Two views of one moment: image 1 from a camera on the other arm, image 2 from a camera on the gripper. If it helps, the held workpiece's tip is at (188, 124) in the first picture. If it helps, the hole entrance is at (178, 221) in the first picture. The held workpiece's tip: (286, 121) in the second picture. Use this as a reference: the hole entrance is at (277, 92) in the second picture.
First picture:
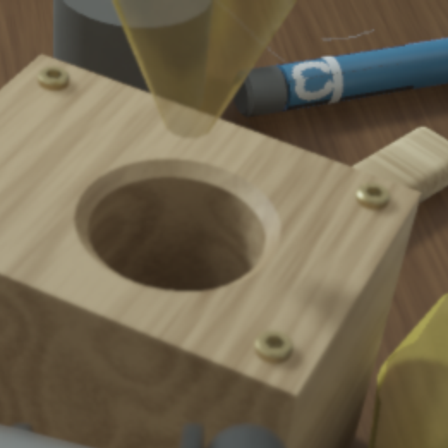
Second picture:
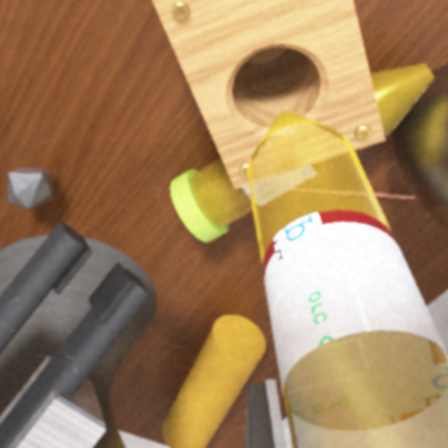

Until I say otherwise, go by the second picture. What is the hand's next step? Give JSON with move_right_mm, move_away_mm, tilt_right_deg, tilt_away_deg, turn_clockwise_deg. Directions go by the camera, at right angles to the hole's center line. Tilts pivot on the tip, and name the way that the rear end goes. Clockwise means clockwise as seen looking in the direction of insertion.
{"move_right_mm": -0.2, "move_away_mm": -0.1, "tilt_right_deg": 0, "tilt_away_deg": 0, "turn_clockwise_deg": 0}
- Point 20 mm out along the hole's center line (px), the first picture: (189, 95)
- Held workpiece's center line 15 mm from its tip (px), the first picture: (198, 16)
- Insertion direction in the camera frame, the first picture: [-0.11, 0.67, 0.74]
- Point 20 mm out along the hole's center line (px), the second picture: (288, 130)
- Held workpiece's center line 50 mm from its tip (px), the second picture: (329, 262)
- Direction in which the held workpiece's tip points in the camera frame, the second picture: [-0.02, -0.58, 0.81]
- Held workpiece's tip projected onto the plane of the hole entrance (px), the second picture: (278, 92)
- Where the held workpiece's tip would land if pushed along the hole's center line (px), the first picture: (179, 221)
